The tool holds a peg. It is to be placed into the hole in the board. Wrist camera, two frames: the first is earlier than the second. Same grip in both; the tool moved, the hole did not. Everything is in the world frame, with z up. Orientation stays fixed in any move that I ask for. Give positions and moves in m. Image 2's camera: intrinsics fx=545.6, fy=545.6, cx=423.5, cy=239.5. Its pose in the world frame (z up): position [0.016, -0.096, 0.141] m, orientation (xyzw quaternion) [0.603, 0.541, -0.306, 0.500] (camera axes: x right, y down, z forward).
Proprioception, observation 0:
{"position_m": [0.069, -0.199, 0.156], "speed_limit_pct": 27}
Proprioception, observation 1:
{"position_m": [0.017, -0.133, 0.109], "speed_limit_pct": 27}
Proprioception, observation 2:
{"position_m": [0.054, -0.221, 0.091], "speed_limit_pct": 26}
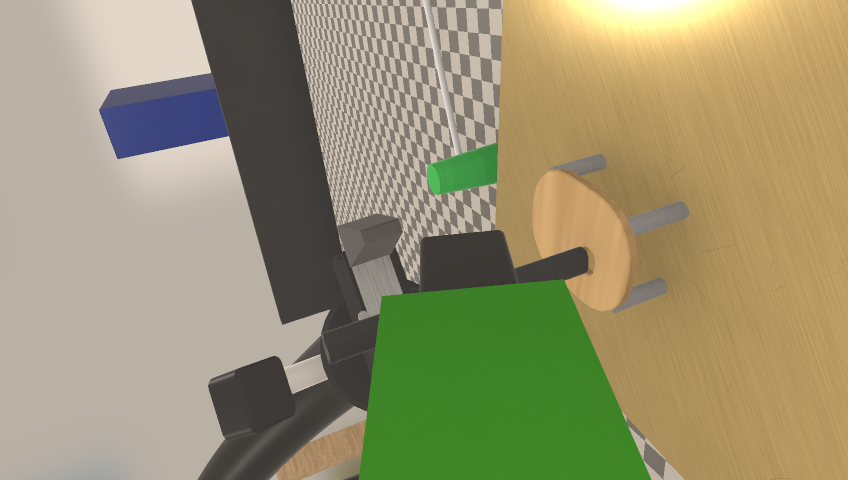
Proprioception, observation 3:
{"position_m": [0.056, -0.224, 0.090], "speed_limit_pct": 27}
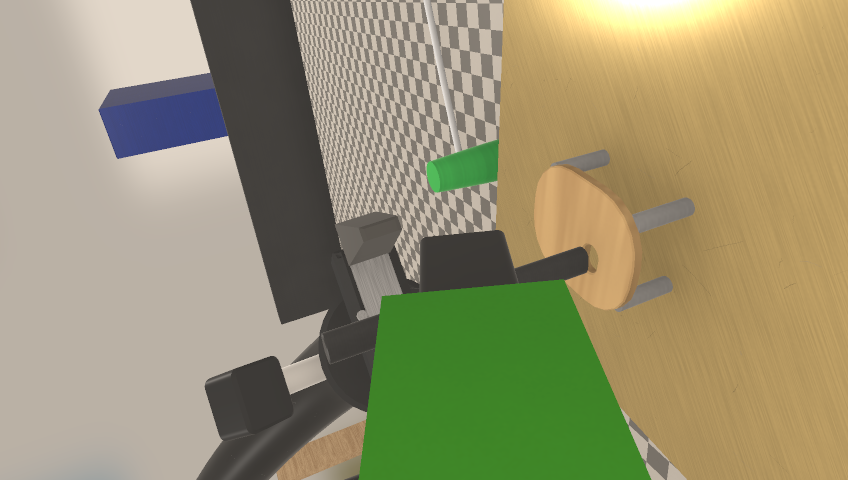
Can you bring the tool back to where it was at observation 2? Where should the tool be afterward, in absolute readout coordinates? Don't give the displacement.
[0.054, -0.221, 0.091]
